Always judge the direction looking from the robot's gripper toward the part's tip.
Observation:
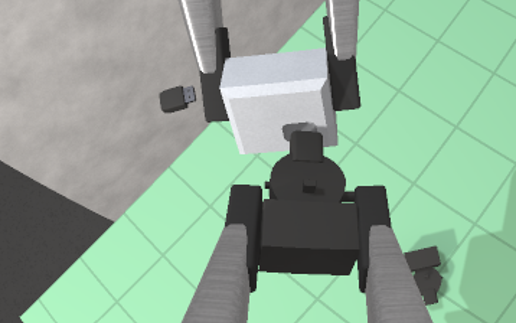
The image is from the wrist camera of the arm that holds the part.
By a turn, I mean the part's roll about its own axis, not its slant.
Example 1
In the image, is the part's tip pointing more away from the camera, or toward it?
Away

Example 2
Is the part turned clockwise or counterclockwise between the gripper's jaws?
Clockwise
